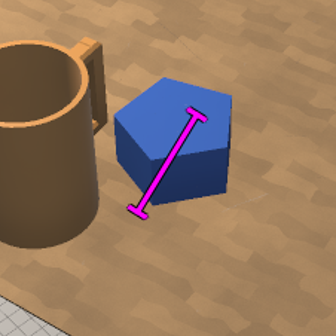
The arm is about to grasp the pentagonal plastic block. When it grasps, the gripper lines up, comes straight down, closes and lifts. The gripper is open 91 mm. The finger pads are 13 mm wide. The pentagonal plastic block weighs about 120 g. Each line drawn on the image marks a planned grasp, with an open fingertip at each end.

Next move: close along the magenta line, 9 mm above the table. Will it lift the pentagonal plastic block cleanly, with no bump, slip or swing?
Yes
